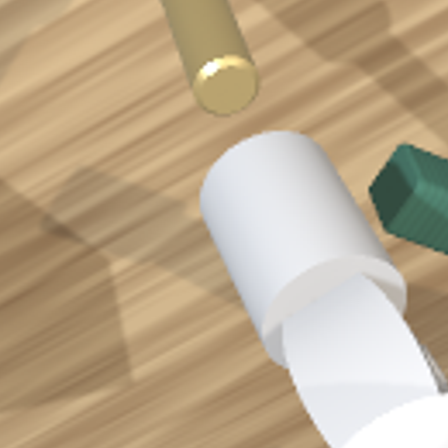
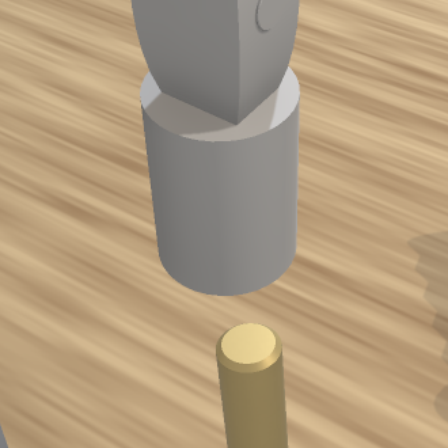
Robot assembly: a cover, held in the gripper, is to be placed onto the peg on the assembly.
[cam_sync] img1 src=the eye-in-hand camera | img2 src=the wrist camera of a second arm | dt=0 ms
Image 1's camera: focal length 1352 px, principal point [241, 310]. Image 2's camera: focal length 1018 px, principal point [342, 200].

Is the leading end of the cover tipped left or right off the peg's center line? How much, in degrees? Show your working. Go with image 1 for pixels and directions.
Leading end at [265, 188]
30 mm back along its center line: [353, 350]
If it were straight, that would be at [329, 356]
The difference has a component of 24.4 px right
At about 9.31 px/mm, that's 24.4 / 9.31 = 2.6 mm
Its tail end leans asin(2.6 / 30) = 5° that way, so its leading end points left
=> left, 5 deg

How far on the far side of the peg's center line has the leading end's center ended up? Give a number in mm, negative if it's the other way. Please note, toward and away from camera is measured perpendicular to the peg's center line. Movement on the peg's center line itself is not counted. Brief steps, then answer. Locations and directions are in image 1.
Image 1: leading end at [265, 188], peg at [228, 90]
Image 2: leading end at [227, 245], peg at [248, 343]
Let g be the gap along the axis, d the offset away from image 1's camera, and s the offset to the right in image 1
s ≈ 0.0 mm
In image 1 it looks 12.8 mm out along the axis: 0.58 g + 0.81 d = 12.8
In image 2 it looks 12.3 mm out along the axis: 0.68 g - 0.46 d - 0.57 s = 12.3
Solving: g = 19.4 mm, d = 1.9 mm
=> 1.9
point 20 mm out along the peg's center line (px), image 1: [262, 180]
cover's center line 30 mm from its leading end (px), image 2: [218, 46]
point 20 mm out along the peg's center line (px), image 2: [238, 234]
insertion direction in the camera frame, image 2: [0.00, 0.77, 0.64]
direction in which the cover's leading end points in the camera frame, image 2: [-0.05, 0.72, 0.69]
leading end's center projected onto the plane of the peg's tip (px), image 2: [238, 350]
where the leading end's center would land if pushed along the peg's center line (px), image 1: [232, 100]

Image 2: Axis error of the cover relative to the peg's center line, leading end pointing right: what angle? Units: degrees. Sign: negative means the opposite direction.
-2

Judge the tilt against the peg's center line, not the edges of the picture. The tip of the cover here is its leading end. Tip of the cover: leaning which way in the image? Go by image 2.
Left
